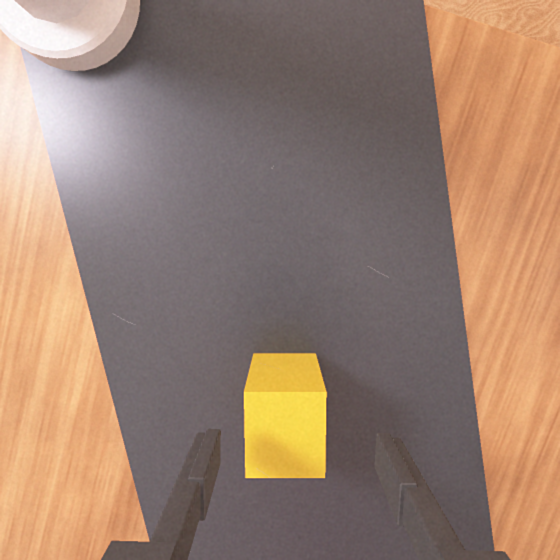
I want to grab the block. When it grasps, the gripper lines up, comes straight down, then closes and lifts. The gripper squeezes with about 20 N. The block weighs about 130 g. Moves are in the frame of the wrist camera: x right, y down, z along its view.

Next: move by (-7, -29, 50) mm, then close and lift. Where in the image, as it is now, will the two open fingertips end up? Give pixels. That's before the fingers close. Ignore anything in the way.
(222, 364) and (342, 367)

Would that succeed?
Yes

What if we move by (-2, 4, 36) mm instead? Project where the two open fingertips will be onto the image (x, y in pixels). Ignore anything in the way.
(228, 424) and (356, 428)

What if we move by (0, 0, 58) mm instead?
(235, 405) and (351, 408)

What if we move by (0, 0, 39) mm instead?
(231, 416) and (357, 419)

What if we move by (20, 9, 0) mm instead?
(261, 463) and (415, 467)

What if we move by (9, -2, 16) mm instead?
(242, 428) and (384, 432)

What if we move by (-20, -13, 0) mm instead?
(181, 419) and (335, 423)

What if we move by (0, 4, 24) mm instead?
(227, 433) and (363, 437)

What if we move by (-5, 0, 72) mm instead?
(230, 398) and (340, 401)
